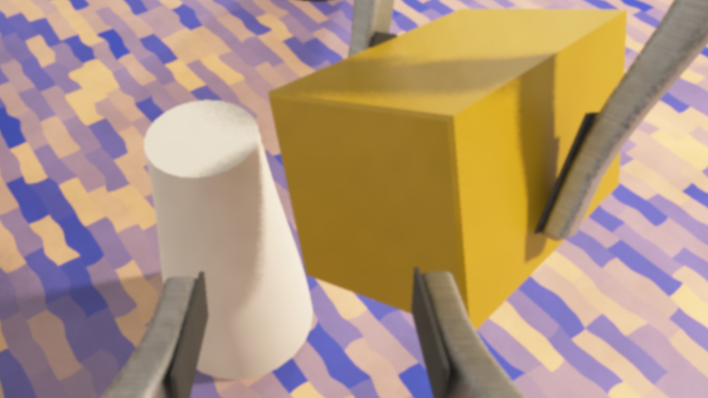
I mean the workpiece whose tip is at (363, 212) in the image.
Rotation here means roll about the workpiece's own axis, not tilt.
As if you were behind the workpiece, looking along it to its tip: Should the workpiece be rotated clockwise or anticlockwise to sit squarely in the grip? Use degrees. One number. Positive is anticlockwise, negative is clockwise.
16

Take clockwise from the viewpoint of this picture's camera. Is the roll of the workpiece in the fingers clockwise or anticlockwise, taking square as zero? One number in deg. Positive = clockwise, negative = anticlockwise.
-16

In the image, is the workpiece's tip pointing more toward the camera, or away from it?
toward

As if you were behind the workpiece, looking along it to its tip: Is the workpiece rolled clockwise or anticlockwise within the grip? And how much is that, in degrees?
16° clockwise

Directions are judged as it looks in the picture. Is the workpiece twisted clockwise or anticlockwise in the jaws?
anticlockwise
